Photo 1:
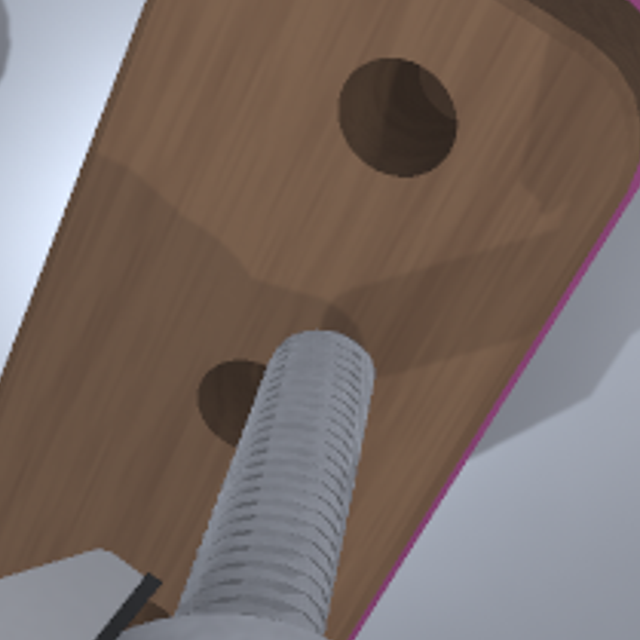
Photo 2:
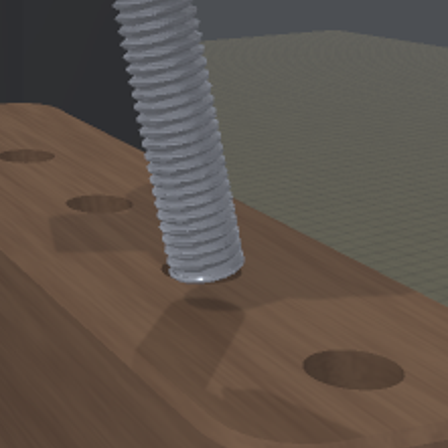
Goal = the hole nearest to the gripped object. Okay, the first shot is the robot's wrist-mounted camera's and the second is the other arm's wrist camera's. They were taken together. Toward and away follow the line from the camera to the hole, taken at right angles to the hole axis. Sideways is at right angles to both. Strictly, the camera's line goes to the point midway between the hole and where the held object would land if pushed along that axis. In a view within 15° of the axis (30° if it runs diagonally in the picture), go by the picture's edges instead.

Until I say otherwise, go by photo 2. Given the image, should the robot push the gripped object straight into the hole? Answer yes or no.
No. Tilt the gripped object's back end 12° right and 5° to the far side, pivoting on its leading end. Move the gripped object 0.6 mm left and 9.9 mm to the far side. Then push it straight in.
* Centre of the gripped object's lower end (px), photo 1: (323,369)
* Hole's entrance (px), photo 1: (250,407)
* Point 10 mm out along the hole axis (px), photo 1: (192,469)
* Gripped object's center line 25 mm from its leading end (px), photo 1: (255,611)
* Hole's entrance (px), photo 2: (201,270)
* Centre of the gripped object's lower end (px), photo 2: (207,268)
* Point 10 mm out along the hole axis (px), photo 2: (204,183)
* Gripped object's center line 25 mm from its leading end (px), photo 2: (159,32)
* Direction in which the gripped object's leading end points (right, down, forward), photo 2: [0.21, 0.93, 0.30]
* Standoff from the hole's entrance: 3.6 mm
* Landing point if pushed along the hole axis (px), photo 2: (205,301)
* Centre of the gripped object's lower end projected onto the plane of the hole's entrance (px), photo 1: (339,350)
